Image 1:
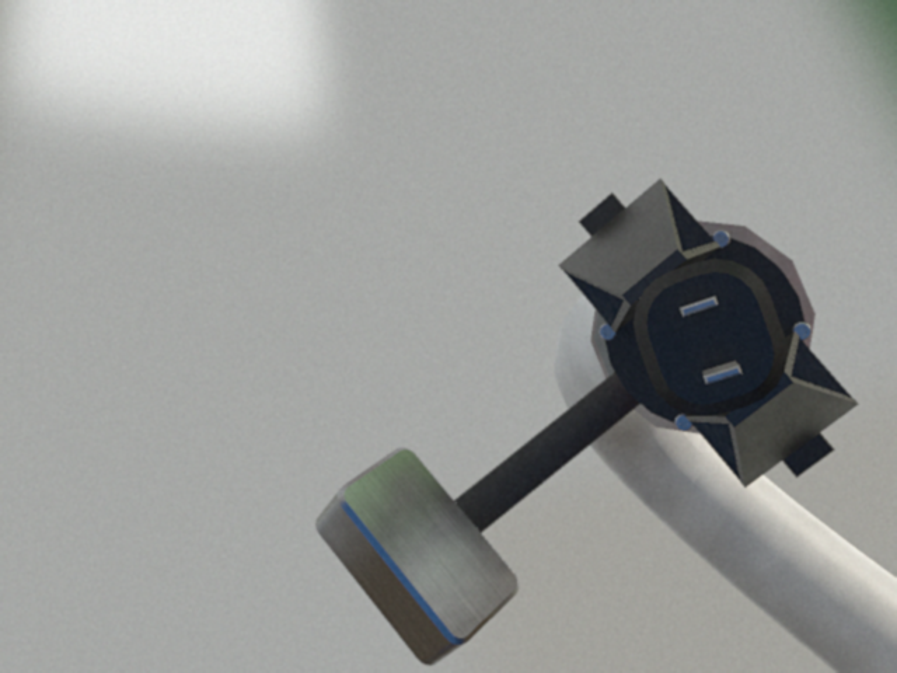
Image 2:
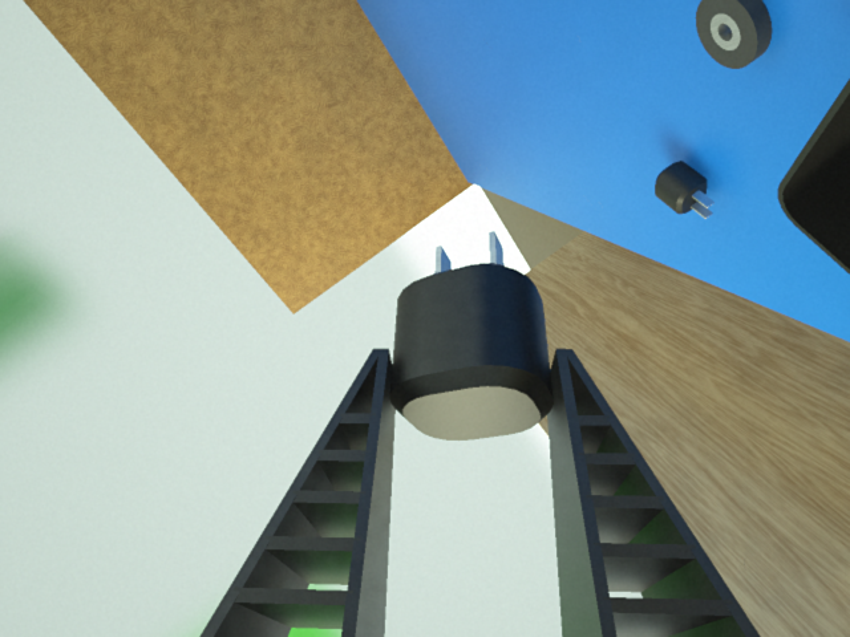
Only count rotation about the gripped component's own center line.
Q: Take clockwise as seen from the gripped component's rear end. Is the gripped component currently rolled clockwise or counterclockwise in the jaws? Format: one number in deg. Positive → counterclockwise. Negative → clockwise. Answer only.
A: 21.1

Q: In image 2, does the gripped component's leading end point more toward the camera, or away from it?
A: Away

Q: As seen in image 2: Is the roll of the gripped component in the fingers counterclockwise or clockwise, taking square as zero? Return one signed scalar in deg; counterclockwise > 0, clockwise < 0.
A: 21.1

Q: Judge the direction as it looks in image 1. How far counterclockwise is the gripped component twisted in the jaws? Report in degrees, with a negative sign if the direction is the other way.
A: -21.1

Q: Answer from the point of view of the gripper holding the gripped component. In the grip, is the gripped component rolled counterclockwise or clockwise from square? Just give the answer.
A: Counterclockwise
